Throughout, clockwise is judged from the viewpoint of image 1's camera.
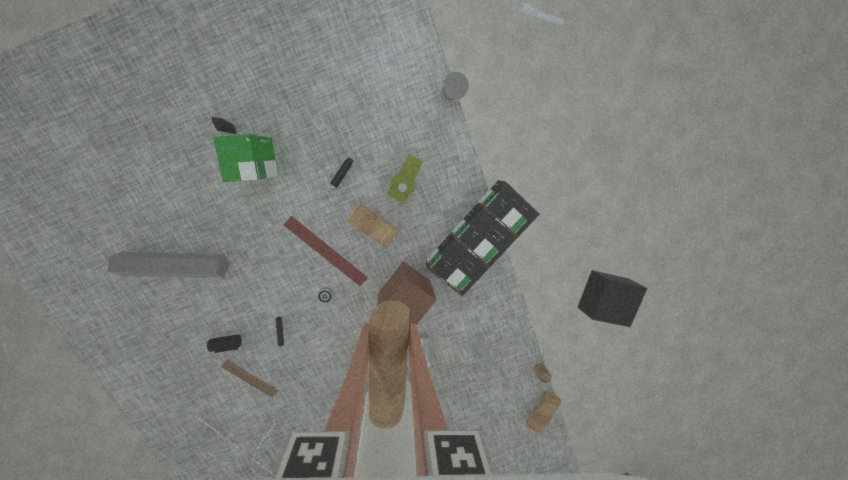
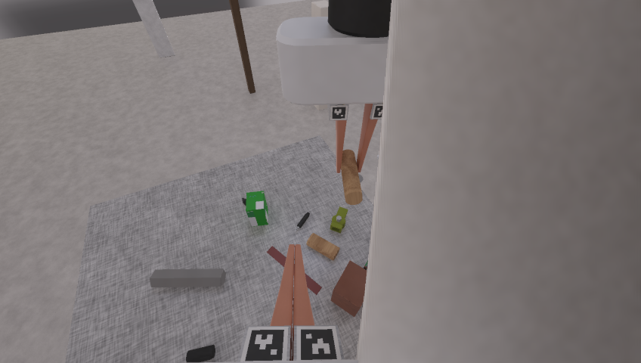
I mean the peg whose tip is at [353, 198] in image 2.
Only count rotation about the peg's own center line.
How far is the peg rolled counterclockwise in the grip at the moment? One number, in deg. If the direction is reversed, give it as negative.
-11
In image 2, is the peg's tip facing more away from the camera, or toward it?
toward
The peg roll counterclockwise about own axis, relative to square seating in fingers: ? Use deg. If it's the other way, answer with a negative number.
-11
